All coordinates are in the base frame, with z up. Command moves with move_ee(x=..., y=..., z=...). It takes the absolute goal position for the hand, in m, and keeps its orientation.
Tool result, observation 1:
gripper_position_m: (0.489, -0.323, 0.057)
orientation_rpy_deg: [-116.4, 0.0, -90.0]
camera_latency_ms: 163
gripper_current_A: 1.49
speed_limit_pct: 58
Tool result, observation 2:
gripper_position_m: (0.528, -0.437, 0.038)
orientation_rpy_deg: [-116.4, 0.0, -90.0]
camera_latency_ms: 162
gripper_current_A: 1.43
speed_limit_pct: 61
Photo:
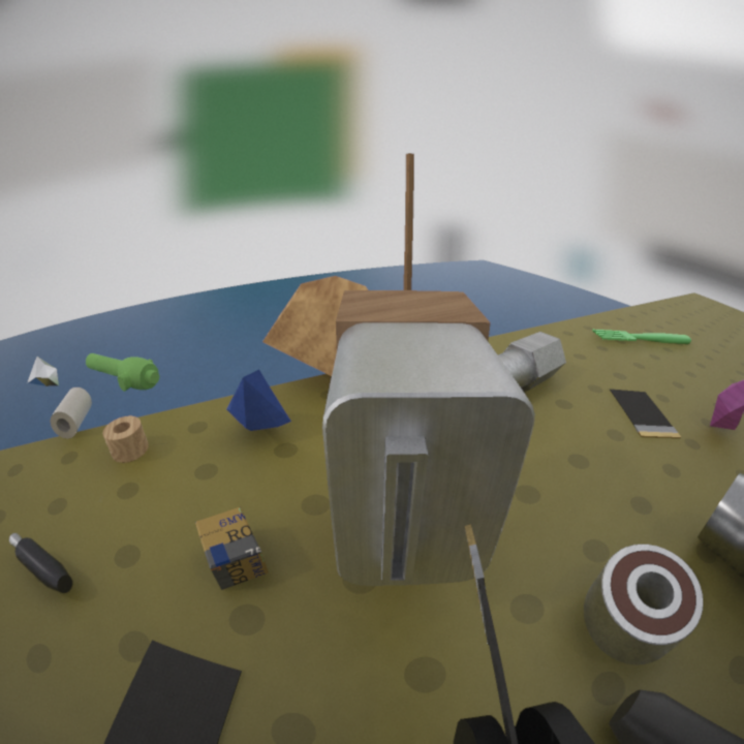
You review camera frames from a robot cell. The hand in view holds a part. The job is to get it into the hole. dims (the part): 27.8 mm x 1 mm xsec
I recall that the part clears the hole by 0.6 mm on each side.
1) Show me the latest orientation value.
[-116.4, 0.0, -90.0]
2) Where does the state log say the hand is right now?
(0.528, -0.437, 0.038)
